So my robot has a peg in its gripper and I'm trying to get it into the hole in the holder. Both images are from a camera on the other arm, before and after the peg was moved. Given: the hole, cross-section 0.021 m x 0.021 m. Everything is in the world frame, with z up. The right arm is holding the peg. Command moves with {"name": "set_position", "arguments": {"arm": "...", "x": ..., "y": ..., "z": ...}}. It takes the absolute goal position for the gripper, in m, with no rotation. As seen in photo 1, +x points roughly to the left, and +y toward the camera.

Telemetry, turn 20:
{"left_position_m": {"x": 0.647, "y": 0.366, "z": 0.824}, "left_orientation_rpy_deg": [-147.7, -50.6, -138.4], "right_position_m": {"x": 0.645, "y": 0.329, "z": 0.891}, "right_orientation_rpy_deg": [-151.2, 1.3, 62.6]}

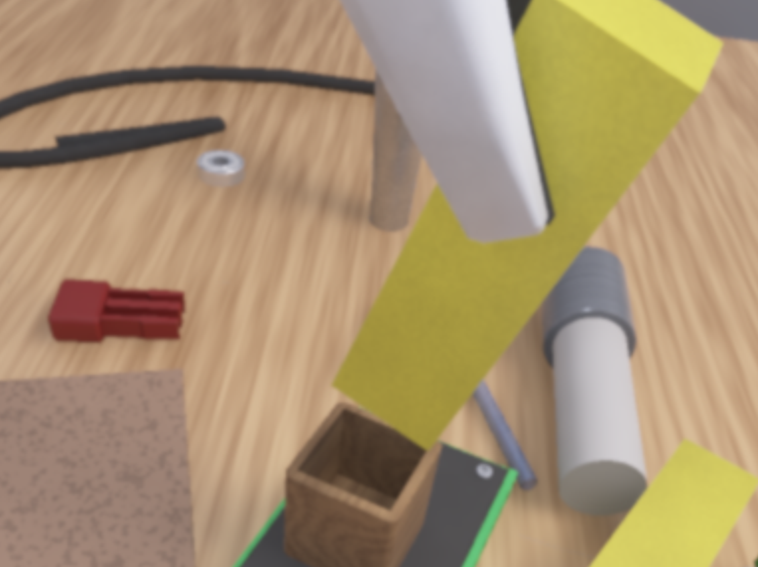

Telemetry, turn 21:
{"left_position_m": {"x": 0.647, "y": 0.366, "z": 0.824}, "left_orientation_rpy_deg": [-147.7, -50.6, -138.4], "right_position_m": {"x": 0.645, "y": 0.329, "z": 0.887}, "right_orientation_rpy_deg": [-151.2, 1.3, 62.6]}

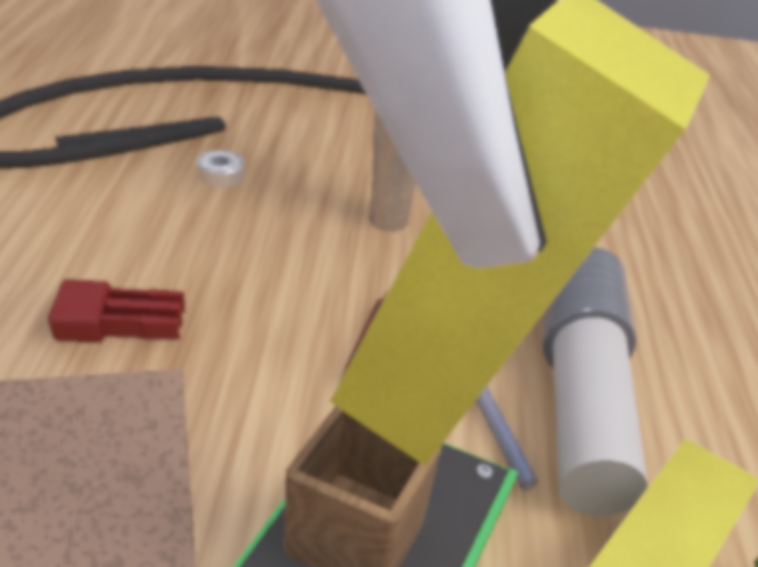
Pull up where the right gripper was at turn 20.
{"x": 0.645, "y": 0.329, "z": 0.891}
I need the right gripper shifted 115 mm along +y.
{"name": "set_position", "arguments": {"arm": "right", "x": 0.645, "y": 0.444, "z": 0.887}}
